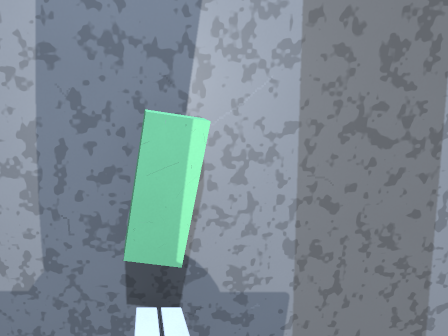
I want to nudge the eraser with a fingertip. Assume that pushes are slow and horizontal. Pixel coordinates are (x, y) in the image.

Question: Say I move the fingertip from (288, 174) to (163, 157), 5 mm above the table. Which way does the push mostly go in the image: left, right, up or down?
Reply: left

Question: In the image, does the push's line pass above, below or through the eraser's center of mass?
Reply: Above it

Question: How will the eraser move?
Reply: It slides, and turns counterclockwise by about 35° (seen from above).
